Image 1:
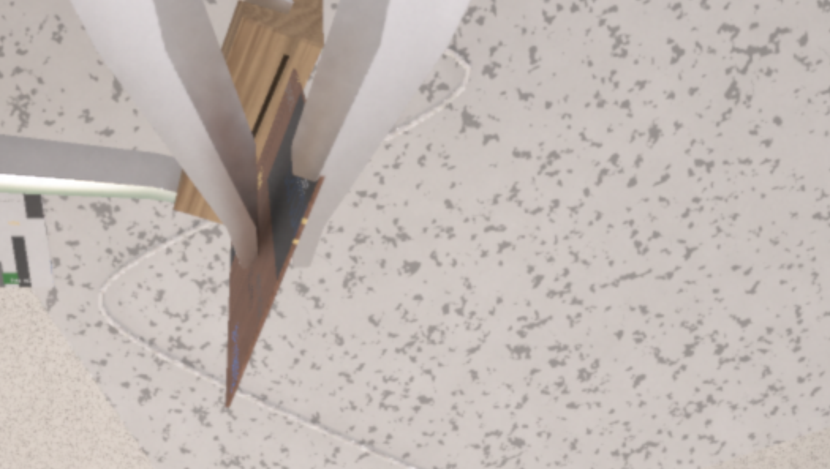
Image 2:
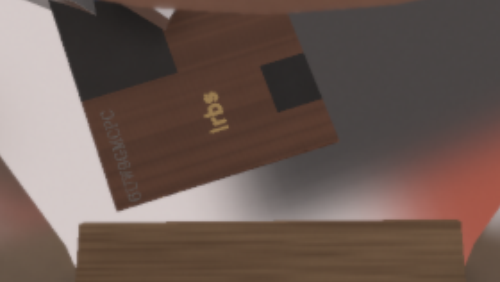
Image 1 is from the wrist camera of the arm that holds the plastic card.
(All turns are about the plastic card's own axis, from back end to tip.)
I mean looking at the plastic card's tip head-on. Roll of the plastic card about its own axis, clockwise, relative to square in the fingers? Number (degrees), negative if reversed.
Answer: -21
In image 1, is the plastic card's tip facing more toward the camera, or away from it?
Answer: Away
